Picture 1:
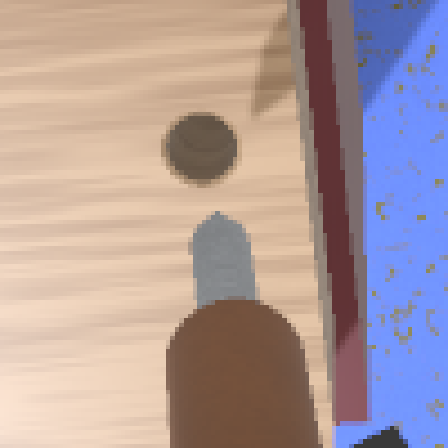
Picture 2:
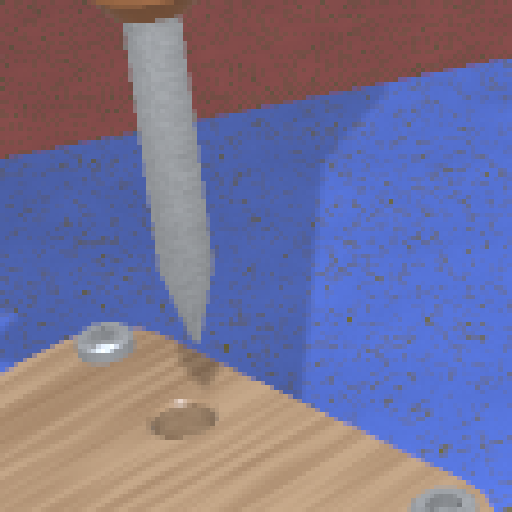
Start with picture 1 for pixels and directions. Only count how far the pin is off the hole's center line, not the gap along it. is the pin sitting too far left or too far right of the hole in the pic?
too far right
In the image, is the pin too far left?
No
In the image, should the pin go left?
Yes
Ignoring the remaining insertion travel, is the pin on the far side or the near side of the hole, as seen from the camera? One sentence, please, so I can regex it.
It is on the far side.
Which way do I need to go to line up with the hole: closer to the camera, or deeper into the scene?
Closer to the camera.
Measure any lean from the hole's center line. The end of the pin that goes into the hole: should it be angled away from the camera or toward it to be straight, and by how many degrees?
Toward the camera, 3°
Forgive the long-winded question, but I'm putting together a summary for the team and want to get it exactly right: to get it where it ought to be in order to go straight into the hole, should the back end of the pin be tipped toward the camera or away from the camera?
Away
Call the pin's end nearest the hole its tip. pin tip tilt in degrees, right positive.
-4
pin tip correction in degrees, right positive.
4
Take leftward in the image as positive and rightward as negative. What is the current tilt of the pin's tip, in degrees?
4°
